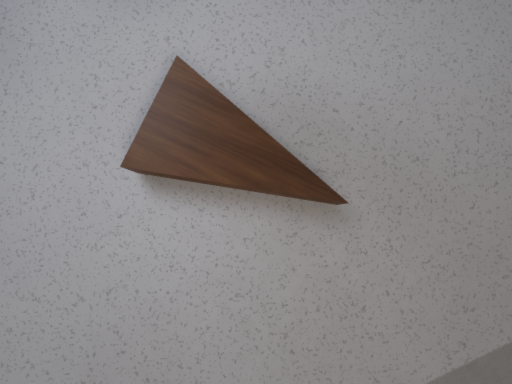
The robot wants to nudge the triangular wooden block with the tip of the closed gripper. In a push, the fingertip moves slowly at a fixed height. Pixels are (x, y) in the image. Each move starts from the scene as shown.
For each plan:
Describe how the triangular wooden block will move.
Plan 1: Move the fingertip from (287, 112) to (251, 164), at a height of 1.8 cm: It slides, and turns clockwise by about 20° (seen from above).
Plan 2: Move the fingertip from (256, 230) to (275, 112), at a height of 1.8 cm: It slides, and turns counterclockwise by about 45° (seen from above).
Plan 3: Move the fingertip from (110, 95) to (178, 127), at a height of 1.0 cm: It slides along with almost no turn.
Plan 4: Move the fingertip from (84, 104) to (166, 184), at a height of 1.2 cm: It slides, and turns counterclockwise by about 30° (seen from above).
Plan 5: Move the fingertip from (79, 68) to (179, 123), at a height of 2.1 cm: It slides along with almost no turn.
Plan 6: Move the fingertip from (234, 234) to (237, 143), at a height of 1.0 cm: It slides, and turns counterclockwise by about 25° (seen from above).
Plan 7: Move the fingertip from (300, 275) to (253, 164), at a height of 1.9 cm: It slides, and turns counterclockwise by about 20° (seen from above).
